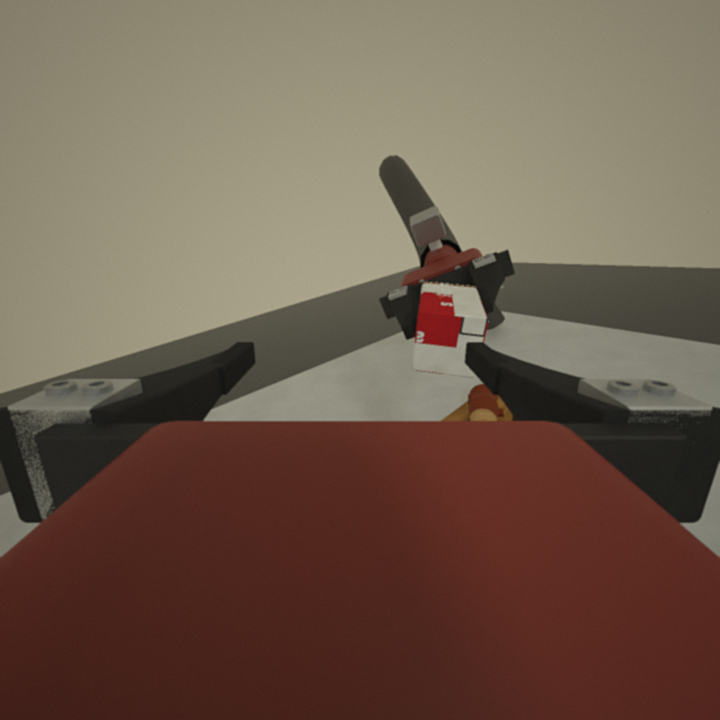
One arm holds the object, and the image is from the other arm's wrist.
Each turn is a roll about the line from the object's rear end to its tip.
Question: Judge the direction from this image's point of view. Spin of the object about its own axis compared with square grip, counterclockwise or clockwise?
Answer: Clockwise
